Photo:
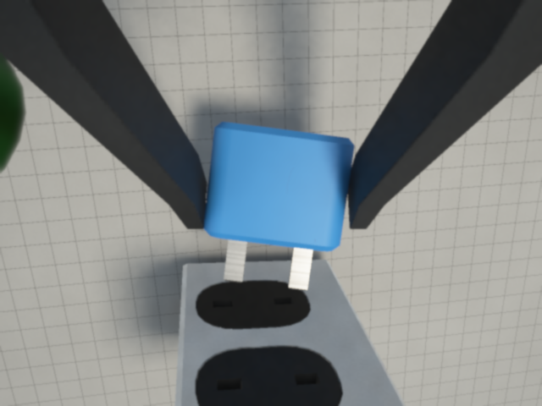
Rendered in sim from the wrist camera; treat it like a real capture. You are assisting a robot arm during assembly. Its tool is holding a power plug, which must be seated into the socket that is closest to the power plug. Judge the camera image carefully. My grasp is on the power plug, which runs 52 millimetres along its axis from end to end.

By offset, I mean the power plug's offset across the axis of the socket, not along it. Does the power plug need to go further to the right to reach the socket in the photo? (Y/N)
N
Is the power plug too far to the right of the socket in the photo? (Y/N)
Y
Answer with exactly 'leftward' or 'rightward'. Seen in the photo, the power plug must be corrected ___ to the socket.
leftward
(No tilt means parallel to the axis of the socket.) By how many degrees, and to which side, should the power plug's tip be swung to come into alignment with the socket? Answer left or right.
5 degrees, right
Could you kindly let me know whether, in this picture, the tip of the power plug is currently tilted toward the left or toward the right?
The tip is tilted toward the left.
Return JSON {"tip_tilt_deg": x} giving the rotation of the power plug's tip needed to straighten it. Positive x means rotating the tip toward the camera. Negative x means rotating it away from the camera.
{"tip_tilt_deg": -13}
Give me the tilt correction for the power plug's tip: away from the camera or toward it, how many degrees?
Away from the camera, 13°
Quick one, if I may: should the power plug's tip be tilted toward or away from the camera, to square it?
Away
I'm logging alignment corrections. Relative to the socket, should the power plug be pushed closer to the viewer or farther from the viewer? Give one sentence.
It should be pushed farther from the viewer.
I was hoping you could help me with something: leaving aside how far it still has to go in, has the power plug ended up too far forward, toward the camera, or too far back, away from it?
forward
